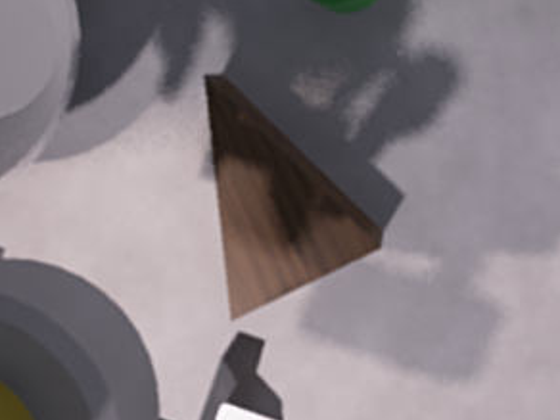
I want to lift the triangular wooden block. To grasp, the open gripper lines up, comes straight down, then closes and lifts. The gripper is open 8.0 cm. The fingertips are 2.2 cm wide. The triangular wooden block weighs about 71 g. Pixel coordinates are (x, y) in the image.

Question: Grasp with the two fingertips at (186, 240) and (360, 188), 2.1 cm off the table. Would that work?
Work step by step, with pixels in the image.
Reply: Way in: clear.
The fingers overlap it by 1.2 cm from their tips.
Width at the pads: 5.6 cm
Once gripped, the pads press on it about 20° from head-on.
Weight: about 71 g
Center of mass: (278, 207), 0.2 cm horizontally from the middle of where it's gripped
The pads can hold that.
Answer: Yes
